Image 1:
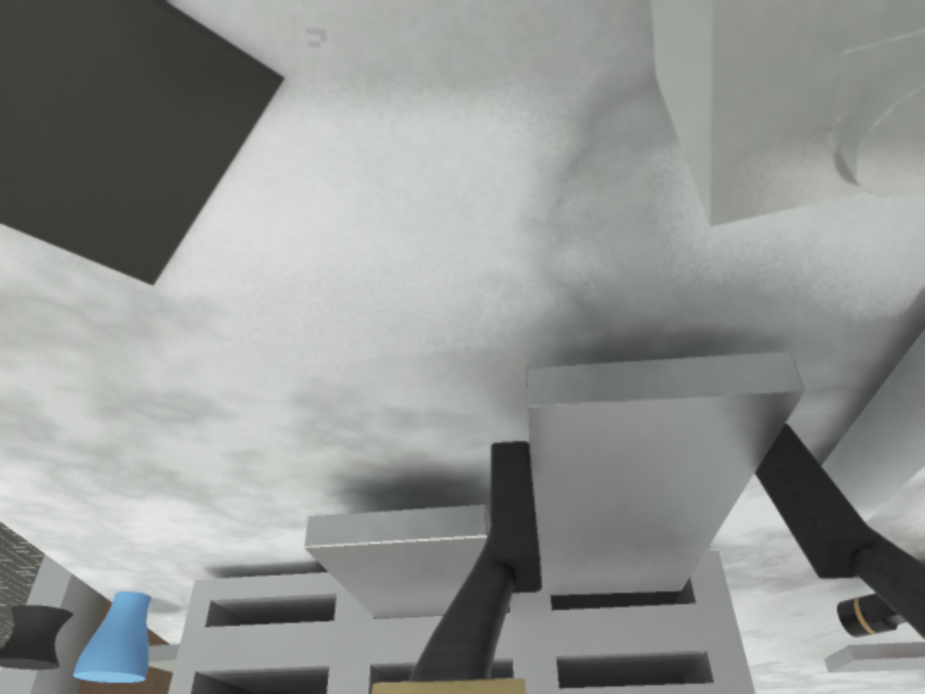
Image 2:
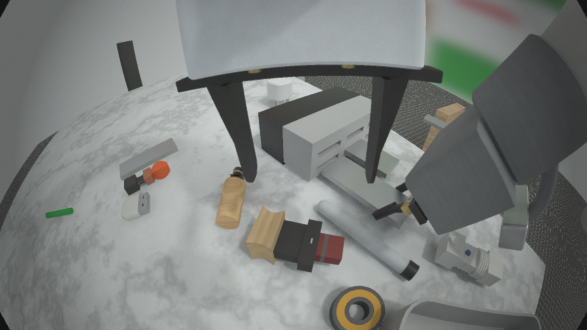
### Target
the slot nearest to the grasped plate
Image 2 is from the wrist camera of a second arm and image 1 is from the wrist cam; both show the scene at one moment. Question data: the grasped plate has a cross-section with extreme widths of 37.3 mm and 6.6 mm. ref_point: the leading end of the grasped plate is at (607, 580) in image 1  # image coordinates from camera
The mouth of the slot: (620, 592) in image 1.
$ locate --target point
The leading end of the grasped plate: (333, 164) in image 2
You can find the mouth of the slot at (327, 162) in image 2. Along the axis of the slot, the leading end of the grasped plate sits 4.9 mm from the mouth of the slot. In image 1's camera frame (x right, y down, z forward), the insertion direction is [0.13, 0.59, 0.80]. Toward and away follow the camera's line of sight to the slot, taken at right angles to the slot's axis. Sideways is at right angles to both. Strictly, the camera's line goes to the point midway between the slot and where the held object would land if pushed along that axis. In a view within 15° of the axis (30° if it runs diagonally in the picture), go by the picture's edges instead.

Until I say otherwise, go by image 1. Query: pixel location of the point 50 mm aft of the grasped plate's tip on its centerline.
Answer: (625, 510)

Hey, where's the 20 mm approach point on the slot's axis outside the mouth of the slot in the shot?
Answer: (626, 570)

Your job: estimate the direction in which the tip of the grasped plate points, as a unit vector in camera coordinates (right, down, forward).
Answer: [0.11, 0.59, 0.80]

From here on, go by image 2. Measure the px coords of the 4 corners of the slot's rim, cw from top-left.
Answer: (316, 167), (338, 153), (337, 158), (316, 172)

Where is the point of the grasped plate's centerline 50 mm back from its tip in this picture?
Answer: (369, 188)

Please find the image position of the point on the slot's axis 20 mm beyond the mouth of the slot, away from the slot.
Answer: (342, 171)

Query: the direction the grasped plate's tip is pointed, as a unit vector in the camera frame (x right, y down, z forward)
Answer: [-0.66, -0.49, 0.57]

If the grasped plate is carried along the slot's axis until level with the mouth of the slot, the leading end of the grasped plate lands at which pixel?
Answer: (329, 162)

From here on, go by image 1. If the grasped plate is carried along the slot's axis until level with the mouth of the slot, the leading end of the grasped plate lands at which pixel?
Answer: (606, 585)

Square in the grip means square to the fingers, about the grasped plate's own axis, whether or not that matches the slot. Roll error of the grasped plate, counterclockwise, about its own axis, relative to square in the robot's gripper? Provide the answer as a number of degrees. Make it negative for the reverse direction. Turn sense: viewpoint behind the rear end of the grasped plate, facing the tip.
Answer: -1

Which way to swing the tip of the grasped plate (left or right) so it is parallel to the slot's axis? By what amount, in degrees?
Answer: Right, 1 deg

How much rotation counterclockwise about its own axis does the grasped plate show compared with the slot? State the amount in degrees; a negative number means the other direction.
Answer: -1

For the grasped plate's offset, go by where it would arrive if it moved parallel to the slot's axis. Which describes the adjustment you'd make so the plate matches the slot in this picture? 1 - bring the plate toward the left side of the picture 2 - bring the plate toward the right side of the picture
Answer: 2

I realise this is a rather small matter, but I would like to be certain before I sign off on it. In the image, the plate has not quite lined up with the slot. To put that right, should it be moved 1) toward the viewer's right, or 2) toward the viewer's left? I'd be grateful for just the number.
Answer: 1

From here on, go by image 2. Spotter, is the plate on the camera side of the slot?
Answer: No

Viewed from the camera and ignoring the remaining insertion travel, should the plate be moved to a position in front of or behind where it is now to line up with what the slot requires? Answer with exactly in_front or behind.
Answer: in_front

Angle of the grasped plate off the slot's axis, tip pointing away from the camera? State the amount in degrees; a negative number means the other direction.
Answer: 1
